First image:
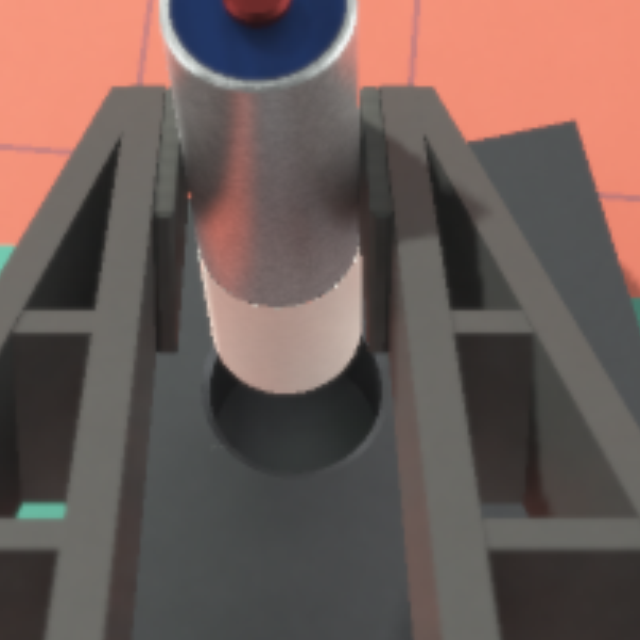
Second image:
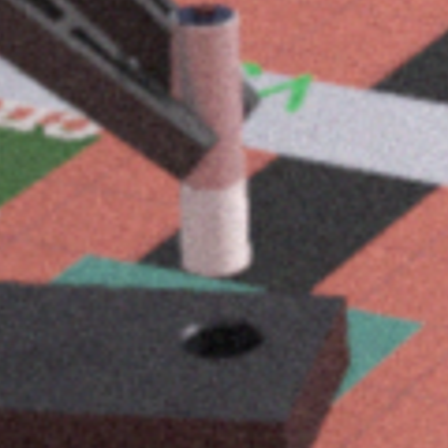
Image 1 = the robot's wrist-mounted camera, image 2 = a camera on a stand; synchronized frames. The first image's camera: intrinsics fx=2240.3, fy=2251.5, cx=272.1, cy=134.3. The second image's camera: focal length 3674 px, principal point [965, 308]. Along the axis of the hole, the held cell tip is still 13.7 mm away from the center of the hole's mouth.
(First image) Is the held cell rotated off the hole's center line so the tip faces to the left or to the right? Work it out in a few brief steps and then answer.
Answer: Tip at [286, 324]
30 mm back along its center line: [268, 124]
If it were straight, that would be at [283, 139]
The difference has a component of 14.3 px to the left
At about 17.25 px/mm, that's 14.3 / 17.25 = 0.8 mm
Its rear end leans asin(0.8 / 30) = 2° that way, so its tip points to the right
Answer: Right
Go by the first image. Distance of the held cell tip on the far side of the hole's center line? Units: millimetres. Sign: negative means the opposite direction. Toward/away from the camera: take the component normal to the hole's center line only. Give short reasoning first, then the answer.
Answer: The first image: tip at [286, 324], hole at [295, 386]
The second image: tip at [215, 263], hole at [222, 339]
Let g be the gap along the axis, d the offset away from the first image's camera, and s the offset to the right in the first image
s ≈ -0.6 mm
In the first image it looks 4.3 mm out along the axis: 0.33 g + 0.94 d = 4.3
In the second image it looks 12.4 mm out along the axis: 0.89 g - 0.22 d - 0.41 s = 12.4
Solving: g = 13.6 mm, d = -0.2 mm
Answer: -0.2
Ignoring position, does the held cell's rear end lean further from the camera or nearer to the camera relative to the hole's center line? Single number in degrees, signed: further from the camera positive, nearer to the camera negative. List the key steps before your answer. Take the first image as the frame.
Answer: If it were straight, the held cell would be seen about 21° from end-on
It's seen about 23° from end-on
Its rear end leans 23 - 21 = 2° further from the camera, so its tip points nearer to the camera
Answer: 2
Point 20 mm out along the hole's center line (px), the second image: [212, 230]
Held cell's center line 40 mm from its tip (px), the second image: [205, 37]
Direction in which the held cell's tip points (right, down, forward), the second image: [-0.05, 0.89, 0.44]
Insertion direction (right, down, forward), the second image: [-0.01, 0.89, 0.46]
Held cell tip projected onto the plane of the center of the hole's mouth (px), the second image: [222, 337]
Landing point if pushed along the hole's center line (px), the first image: [287, 389]
